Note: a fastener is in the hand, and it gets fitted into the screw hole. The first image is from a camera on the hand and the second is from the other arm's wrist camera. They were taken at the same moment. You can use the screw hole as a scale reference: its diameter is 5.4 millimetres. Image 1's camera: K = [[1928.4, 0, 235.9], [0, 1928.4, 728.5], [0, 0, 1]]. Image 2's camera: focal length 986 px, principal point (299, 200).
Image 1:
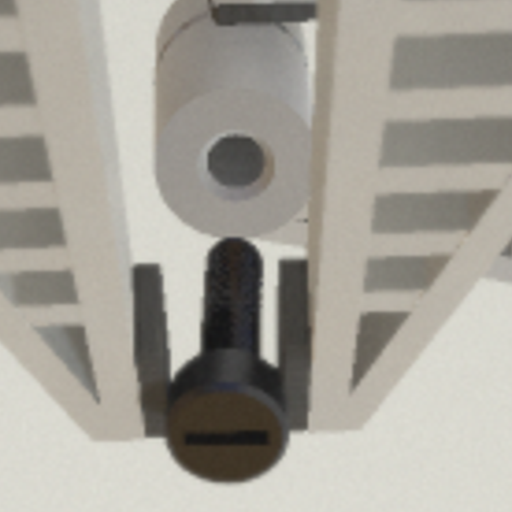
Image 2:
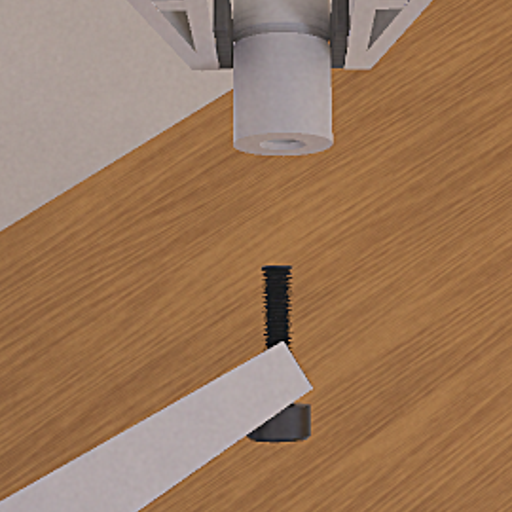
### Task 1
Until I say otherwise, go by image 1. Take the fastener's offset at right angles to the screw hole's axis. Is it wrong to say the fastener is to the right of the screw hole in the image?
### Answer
Yes
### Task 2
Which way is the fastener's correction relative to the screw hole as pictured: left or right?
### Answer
Right
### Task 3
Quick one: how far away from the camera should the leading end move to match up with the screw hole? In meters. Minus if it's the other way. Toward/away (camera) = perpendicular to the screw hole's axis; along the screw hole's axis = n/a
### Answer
0.0011
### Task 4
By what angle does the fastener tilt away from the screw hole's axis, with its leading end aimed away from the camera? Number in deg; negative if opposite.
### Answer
0
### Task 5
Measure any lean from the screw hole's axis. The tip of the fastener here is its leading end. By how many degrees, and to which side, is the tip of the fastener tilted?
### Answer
3° to the right
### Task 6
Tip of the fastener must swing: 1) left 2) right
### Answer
1
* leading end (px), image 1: (234, 261)
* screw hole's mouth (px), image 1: (236, 166)
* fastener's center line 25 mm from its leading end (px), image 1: (226, 435)
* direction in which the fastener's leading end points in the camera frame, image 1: [0.02, -0.70, 0.71]
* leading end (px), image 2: (276, 266)
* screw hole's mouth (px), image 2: (282, 144)
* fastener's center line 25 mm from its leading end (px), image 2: (278, 436)
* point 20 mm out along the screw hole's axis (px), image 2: (284, 275)
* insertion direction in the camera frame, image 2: [-0.01, -0.98, 0.18]
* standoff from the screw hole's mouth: 0.0186 m
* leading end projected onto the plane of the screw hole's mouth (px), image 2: (275, 145)
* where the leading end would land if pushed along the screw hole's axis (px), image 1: (229, 155)
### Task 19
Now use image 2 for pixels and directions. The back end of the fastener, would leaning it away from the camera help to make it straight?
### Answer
No
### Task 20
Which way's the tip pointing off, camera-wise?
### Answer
Toward the camera.
